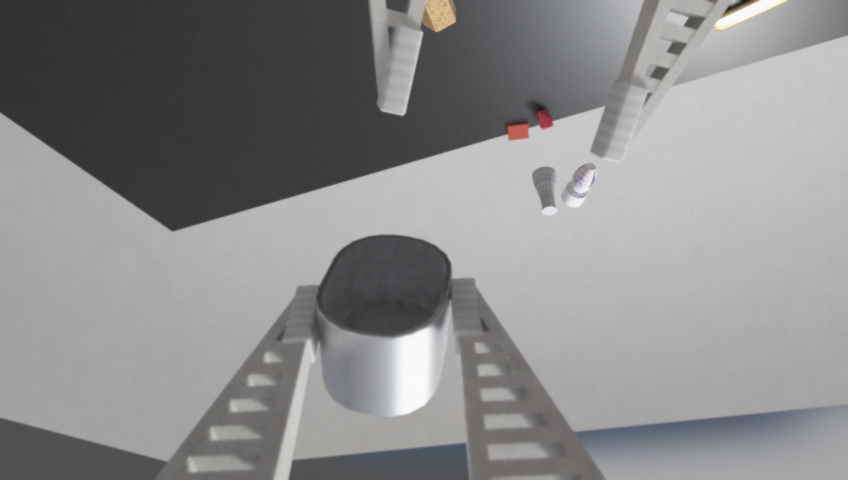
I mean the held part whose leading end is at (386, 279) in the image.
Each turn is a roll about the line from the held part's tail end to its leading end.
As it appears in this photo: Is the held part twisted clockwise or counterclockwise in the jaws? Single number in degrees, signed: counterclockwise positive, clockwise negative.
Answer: -11

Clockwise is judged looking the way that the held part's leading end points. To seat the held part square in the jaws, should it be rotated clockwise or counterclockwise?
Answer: clockwise

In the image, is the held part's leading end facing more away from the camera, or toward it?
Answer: toward

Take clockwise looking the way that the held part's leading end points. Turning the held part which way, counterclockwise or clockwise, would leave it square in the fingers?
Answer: clockwise

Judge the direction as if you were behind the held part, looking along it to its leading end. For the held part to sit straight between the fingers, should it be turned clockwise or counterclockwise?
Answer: clockwise
